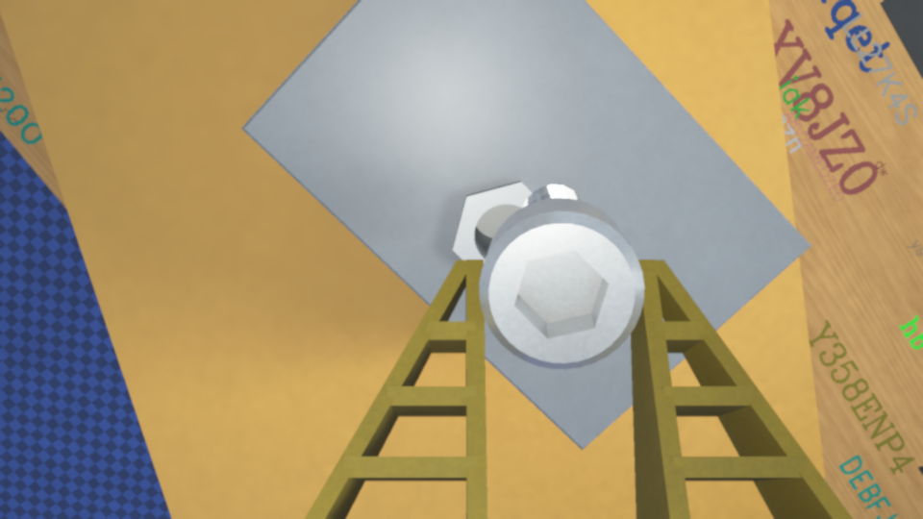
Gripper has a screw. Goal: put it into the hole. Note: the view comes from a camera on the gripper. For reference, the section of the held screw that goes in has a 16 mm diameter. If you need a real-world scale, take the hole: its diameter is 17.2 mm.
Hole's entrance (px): (506, 235)
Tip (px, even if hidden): (553, 216)
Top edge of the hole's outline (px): (506, 204)
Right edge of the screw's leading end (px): (584, 216)
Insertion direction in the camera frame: [0.00, -0.22, 0.97]
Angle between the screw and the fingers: 59.3°
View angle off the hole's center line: 11.6°
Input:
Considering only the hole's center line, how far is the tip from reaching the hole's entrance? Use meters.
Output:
Hard to tell from nearly end-on: about 0.0030 to 0.0240 m. A side view would help.
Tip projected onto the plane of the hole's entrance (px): (545, 204)
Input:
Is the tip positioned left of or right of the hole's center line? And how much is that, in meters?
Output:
Right, 0.0102 m
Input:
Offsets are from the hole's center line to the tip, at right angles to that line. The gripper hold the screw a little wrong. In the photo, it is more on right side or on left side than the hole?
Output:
Right side
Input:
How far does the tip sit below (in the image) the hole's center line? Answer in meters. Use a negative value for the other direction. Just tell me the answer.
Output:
-0.0085
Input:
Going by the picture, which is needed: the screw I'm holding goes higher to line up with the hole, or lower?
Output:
lower
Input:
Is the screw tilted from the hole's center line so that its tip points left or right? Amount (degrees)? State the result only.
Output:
Right, 6.0°
